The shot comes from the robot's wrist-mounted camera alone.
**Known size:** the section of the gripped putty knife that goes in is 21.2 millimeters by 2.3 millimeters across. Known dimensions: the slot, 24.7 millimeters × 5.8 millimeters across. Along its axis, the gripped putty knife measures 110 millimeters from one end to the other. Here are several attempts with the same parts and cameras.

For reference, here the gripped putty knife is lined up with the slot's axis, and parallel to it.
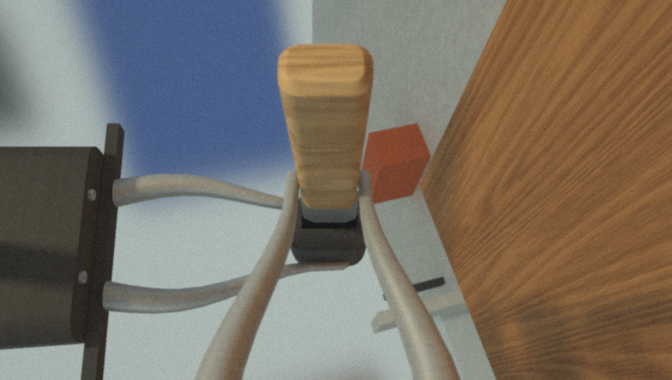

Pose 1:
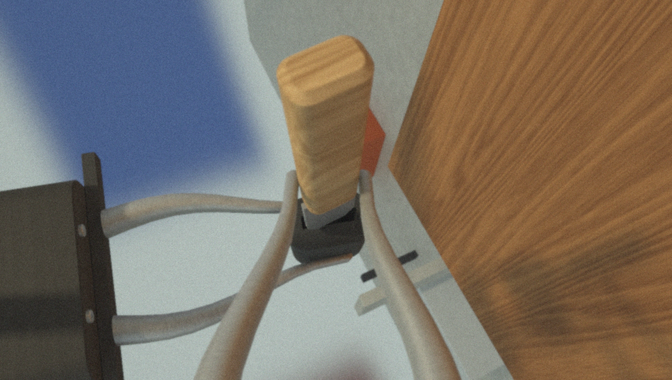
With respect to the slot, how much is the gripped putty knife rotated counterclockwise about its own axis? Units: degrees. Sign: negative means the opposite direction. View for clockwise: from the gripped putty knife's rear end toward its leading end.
17.0

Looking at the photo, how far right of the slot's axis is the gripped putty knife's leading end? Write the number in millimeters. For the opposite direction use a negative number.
0.2

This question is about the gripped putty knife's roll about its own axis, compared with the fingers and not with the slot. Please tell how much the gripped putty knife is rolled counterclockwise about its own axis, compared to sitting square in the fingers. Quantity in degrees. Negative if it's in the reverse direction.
27.2
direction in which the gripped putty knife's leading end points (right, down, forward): [0.00, 0.34, 0.94]
